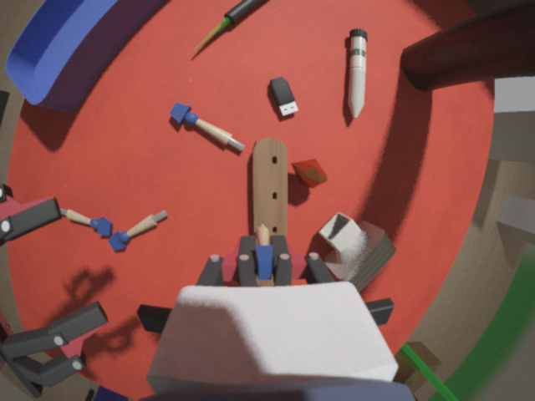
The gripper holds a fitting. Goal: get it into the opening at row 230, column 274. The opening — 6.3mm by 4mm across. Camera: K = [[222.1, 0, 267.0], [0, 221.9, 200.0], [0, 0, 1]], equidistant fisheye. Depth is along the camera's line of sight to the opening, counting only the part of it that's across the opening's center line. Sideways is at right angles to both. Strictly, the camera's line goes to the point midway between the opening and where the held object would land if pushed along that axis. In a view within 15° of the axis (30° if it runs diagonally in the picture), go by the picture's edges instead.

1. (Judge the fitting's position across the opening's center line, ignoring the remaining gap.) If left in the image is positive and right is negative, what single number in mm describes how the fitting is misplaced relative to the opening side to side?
+7.7 mm
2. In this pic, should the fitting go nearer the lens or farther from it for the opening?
Farther
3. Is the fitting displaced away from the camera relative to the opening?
No
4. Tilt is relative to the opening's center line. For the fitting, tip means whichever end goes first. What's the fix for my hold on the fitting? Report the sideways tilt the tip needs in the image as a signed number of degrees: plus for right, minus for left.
-6°
